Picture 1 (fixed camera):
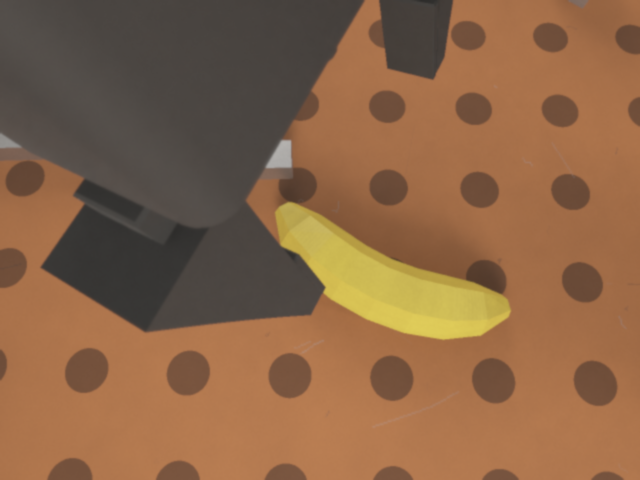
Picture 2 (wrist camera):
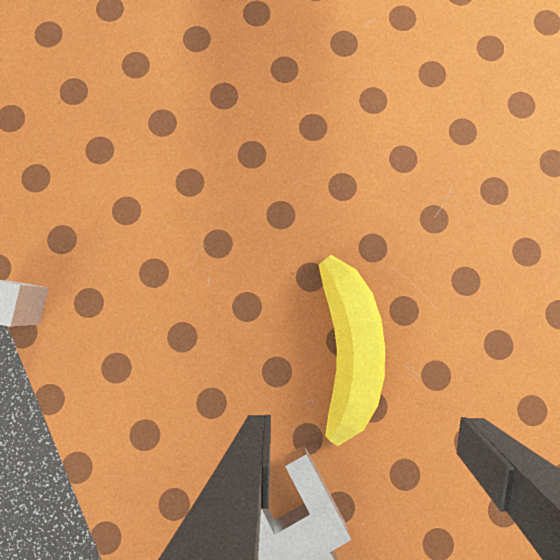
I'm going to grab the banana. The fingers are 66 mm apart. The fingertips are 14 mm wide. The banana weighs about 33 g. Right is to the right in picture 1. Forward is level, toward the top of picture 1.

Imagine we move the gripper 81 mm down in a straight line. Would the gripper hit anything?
Yes.
